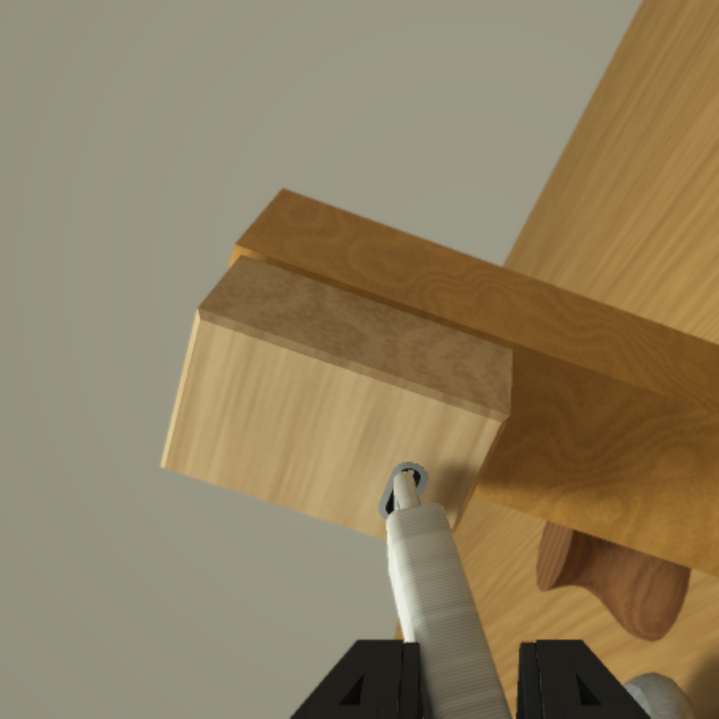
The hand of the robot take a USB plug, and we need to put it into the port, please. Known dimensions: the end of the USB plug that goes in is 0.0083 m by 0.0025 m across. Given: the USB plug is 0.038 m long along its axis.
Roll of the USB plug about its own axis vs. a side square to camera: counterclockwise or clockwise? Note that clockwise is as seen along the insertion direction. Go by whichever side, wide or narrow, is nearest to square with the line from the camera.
clockwise
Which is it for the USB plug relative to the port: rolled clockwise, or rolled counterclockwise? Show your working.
Across its tip, its midline runs from [393, 495] to [413, 491]
Matched to the port, that would run from [394, 493] to [412, 494]
So it's rolled about 20° counterclockwise
Final answer: counterclockwise
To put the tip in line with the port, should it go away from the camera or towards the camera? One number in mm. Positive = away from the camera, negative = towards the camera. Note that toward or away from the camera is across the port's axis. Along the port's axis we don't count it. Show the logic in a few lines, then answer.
Tip at [403, 493], port at [402, 493]
Gap along the axis ≈ 2.0 mm
Pushed straight in, it lands at [405, 483]
Its miss has a component of 10.3 px towards the camera
Scale that way ≈ 6.02 px/mm
Offset = 10.3 / 6.02 = 1.7 mm
Final answer: 1.7
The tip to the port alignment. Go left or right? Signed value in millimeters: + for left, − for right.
0.1
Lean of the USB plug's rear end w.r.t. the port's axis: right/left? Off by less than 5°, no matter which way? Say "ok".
right
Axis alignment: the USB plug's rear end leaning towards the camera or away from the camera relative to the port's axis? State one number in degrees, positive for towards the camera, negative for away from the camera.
-4
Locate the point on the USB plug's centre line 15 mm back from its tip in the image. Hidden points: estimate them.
[431, 595]
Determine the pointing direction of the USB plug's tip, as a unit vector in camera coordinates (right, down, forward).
[-0.27, -0.52, 0.81]
